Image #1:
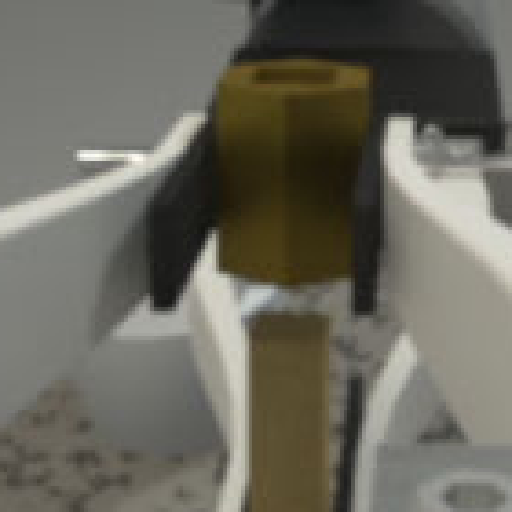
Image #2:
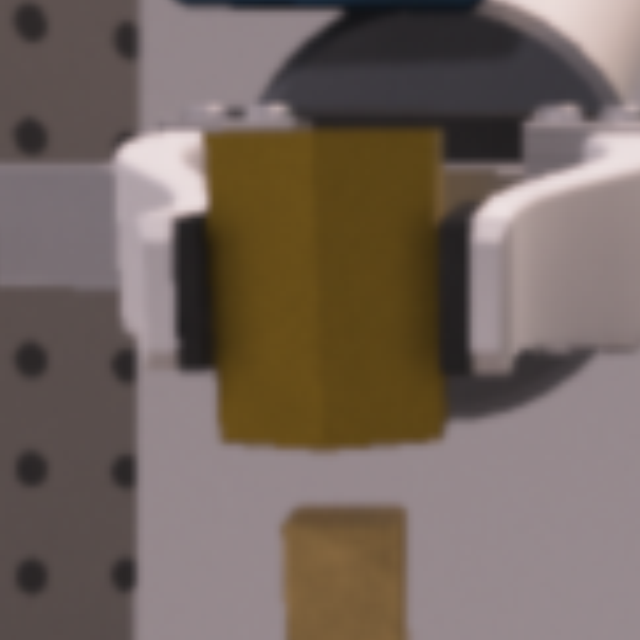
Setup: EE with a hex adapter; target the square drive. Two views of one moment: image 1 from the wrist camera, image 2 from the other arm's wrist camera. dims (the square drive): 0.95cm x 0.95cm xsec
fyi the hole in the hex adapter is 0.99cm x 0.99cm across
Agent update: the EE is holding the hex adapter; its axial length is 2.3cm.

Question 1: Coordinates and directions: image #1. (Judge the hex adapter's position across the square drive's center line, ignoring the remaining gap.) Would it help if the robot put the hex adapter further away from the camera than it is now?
No
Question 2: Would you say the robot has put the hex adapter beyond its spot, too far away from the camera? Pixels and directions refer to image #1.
Yes
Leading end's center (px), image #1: [293, 262]
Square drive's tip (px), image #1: [290, 326]
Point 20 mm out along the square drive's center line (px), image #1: [289, 166]
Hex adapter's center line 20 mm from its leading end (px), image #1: [294, 101]
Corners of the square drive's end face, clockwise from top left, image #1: [256, 310], [332, 312], [326, 342], [245, 340]
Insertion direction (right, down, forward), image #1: [-0.01, 0.98, 0.20]
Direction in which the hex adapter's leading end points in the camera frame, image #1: [-0.02, 0.98, 0.20]
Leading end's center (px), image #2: [337, 434]
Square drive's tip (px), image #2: [345, 516]
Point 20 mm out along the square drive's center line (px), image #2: [337, 266]
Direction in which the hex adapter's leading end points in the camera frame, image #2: [0.01, 0.96, 0.29]
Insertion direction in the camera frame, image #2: [0.00, 0.96, 0.30]
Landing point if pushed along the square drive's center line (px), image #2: [340, 522]
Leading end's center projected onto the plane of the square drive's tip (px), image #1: [293, 317]
